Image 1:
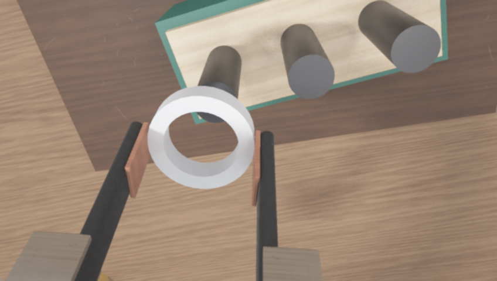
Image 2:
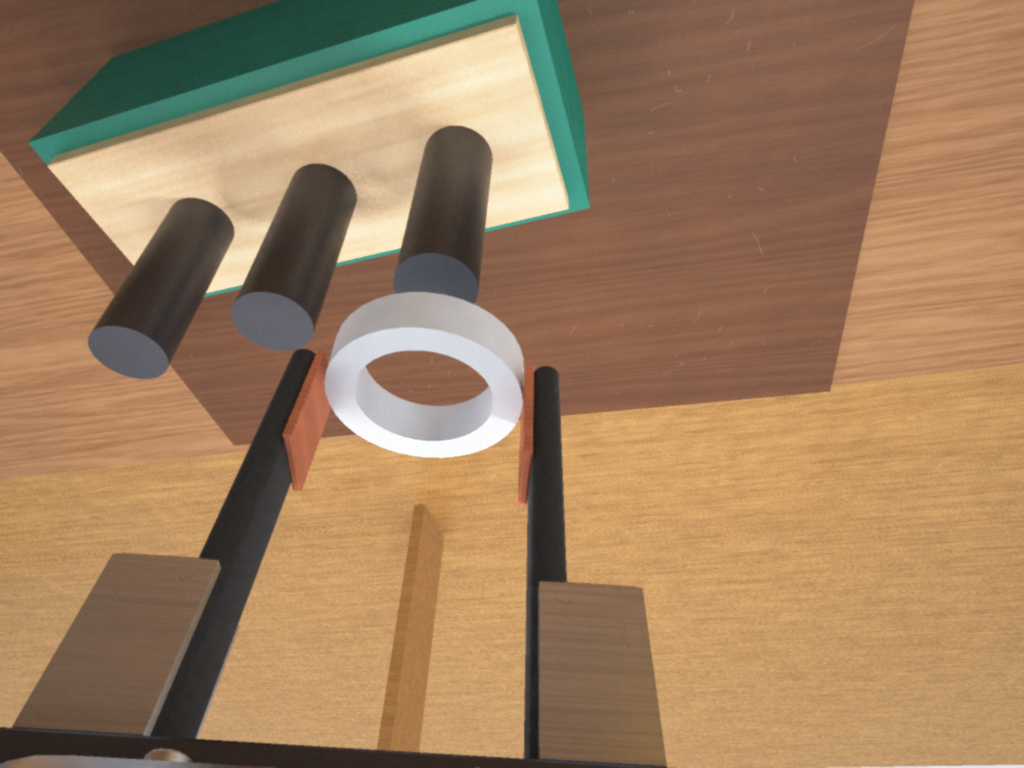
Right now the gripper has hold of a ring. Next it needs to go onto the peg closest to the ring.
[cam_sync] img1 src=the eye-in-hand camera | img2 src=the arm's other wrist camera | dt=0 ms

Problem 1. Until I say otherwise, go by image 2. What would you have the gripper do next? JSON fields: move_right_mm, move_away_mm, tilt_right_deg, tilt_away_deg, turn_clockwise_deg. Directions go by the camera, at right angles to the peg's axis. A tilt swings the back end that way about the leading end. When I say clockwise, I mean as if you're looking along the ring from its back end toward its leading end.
{"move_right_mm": -1.6, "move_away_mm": 1.8, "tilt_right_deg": 0, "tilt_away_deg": 0, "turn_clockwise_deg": 0}
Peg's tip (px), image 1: x=215, y=103
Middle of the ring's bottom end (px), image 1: x=204, y=132
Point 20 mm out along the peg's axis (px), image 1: x=210, y=121
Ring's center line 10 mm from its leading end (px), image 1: x=201, y=144
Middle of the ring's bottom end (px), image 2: x=429, y=363
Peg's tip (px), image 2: x=435, y=287
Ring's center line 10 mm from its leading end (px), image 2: x=424, y=396
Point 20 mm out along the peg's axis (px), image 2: x=426, y=342
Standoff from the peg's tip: 28.3 mm
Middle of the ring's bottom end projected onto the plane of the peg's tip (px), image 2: x=443, y=283
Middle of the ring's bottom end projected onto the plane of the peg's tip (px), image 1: x=211, y=105

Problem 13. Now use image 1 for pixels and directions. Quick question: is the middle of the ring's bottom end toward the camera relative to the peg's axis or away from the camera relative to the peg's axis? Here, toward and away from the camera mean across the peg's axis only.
Away

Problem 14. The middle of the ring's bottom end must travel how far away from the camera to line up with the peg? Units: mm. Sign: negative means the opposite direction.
-1.9
